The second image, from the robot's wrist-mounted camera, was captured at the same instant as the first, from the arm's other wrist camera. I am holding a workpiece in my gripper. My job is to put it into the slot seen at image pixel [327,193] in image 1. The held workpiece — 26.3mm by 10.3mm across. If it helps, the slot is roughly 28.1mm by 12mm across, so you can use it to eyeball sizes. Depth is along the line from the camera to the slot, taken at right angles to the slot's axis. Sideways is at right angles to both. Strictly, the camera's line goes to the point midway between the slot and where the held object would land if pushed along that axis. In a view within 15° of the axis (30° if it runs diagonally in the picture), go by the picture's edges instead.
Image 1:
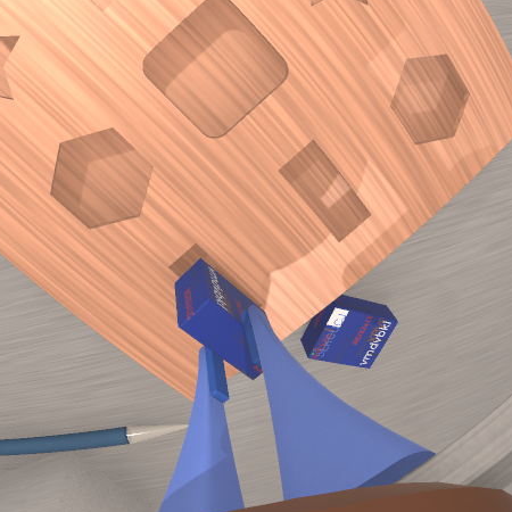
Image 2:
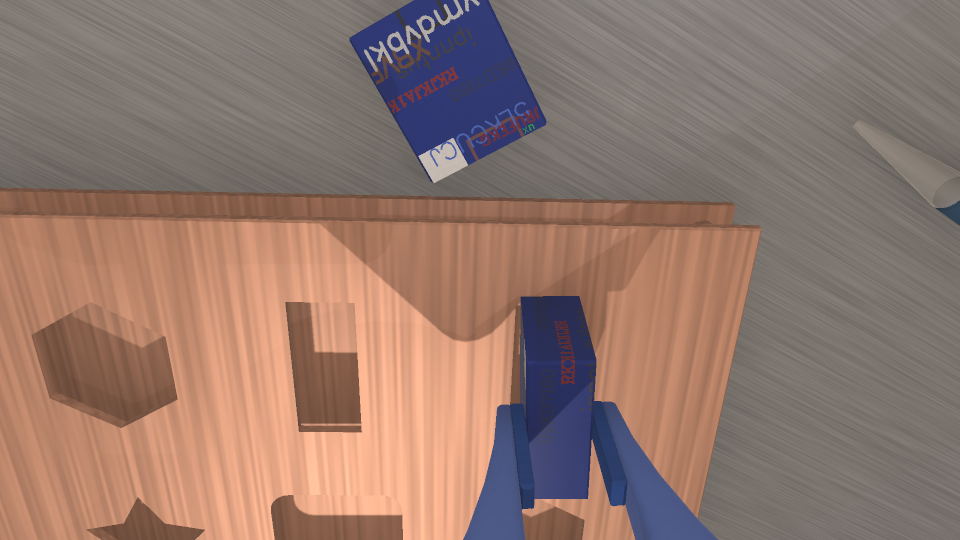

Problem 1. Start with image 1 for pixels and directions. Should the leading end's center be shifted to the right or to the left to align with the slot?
right
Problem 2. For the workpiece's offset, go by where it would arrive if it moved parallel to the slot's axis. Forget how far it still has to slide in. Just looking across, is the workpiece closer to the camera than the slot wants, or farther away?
farther away
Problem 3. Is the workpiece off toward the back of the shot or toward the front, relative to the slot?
Toward the back
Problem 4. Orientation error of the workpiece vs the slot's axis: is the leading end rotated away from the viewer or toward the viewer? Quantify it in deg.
0.6 deg away
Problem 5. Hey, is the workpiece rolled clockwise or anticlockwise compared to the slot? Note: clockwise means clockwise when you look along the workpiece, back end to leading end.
anticlockwise
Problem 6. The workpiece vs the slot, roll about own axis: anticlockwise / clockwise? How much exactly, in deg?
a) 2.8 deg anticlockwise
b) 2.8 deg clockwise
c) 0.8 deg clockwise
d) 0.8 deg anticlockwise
a
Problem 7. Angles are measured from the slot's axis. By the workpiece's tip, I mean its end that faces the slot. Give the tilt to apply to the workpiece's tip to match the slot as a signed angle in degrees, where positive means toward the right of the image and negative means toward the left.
+2.3°
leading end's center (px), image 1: (221, 297)
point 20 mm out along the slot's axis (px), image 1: (356, 222)
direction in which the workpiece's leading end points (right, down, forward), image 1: [-0.06, -0.39, 0.92]
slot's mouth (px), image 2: (325, 370)
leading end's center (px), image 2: (547, 359)
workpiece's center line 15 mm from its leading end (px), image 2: (555, 408)
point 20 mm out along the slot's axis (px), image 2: (301, 441)
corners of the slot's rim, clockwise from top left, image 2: (285, 301), (354, 302), (361, 432), (298, 431)
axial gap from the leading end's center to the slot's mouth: 0 mm
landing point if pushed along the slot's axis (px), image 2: (547, 358)
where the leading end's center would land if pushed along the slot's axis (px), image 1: (221, 296)
